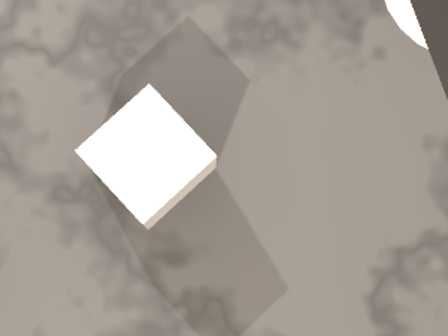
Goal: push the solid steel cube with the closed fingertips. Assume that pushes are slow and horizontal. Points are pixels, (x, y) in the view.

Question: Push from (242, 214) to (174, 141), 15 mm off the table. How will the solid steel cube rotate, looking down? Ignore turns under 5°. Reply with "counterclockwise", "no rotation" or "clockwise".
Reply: counterclockwise
